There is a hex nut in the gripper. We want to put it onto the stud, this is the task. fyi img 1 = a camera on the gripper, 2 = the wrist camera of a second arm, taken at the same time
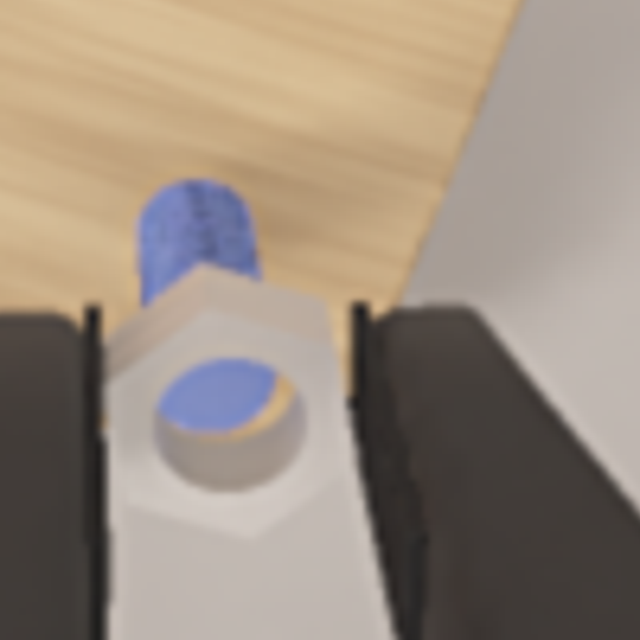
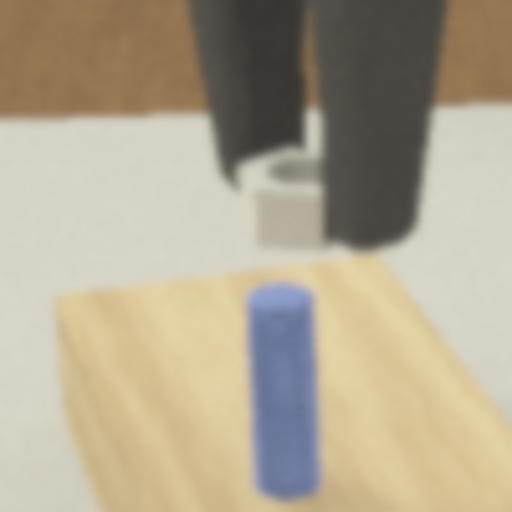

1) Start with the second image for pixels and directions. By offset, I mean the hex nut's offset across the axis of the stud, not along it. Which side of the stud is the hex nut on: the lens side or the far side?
the far side
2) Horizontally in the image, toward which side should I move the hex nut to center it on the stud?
The left.
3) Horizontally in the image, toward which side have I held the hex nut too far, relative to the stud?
The right.
